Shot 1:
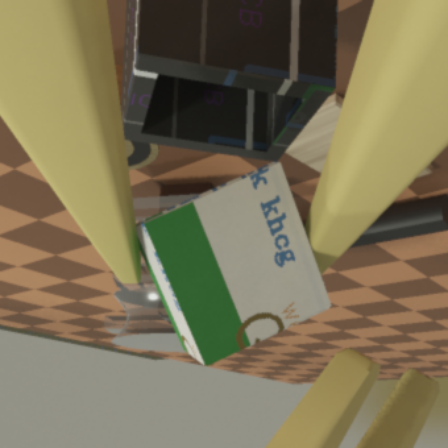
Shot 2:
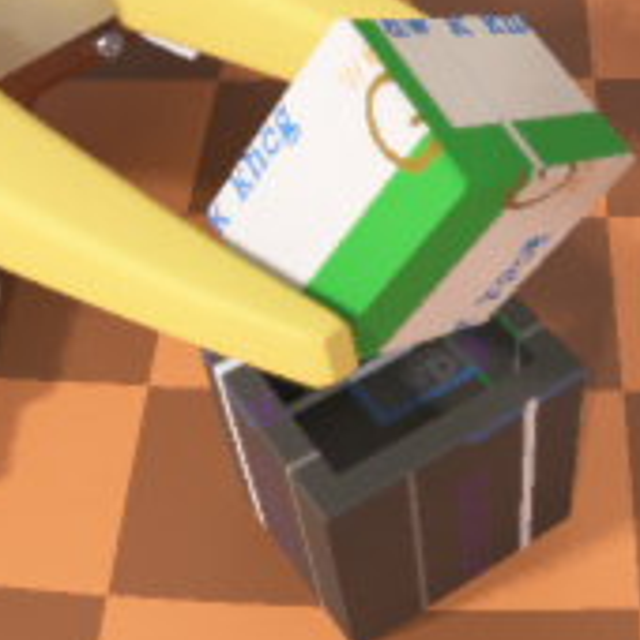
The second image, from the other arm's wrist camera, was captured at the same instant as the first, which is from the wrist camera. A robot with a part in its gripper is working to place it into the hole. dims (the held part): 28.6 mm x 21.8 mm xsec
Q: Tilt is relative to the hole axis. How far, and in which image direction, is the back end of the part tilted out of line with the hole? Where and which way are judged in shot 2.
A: 34° to the right
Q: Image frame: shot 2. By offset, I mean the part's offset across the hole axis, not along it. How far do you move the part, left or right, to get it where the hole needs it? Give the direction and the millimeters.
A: 4 mm right
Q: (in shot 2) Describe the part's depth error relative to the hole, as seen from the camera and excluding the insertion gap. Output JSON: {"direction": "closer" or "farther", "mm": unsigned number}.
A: {"direction": "closer", "mm": 1}
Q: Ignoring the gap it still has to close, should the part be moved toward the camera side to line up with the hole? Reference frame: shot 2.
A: No
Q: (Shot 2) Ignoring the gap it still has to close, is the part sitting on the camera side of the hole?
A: Yes
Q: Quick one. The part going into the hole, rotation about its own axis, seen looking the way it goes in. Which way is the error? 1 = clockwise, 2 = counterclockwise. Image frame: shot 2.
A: 2
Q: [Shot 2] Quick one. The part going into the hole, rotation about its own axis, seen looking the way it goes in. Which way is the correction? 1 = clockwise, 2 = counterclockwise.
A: 1
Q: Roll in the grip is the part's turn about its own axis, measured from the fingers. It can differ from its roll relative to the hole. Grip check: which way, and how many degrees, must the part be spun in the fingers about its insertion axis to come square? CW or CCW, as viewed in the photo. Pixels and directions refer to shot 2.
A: CCW 12°
